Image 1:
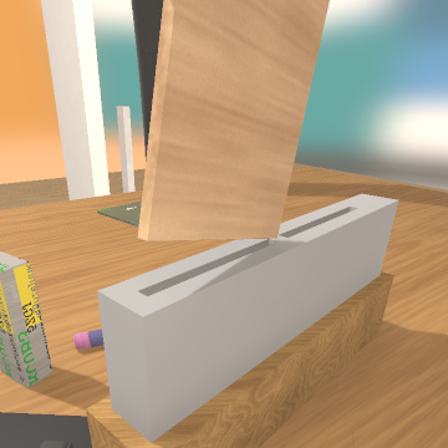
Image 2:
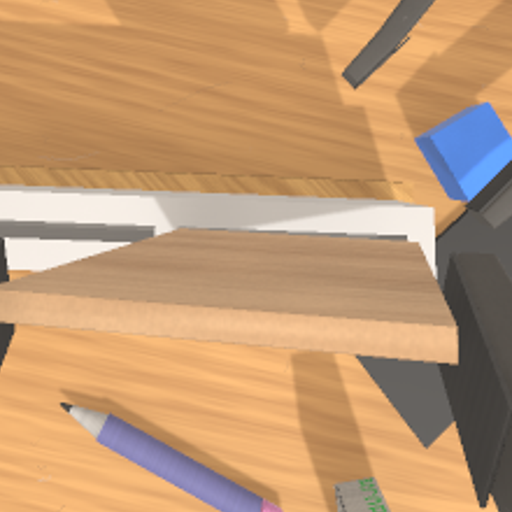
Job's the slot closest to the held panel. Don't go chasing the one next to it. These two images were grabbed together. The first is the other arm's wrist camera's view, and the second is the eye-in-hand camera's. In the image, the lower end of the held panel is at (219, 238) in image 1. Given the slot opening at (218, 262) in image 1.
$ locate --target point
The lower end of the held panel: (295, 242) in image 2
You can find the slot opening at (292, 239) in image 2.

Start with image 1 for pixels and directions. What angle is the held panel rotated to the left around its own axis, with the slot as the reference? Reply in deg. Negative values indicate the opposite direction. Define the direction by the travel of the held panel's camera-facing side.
0
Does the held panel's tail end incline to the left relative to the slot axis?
no
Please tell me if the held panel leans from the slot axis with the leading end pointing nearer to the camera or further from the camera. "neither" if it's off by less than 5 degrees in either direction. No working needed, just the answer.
nearer
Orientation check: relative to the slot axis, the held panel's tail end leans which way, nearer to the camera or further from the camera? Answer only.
further
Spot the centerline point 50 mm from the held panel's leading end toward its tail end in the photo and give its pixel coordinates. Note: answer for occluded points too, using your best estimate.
(249, 68)
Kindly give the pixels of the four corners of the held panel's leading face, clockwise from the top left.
(137, 238), (268, 236), (277, 238), (147, 241)
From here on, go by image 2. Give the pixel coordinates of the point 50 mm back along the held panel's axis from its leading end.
(263, 271)
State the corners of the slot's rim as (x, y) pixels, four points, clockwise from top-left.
(178, 226), (407, 235), (407, 253), (176, 244)
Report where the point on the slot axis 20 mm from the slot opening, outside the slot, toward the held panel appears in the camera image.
(299, 248)
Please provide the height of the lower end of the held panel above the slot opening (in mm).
9 mm
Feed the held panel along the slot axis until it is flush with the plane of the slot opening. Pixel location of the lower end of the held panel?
(292, 239)
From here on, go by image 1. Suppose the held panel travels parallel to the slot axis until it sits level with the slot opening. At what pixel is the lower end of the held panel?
(218, 262)
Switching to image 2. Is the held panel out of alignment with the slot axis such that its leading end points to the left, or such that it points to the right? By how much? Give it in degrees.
right, 13 degrees
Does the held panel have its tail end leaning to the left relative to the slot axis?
yes
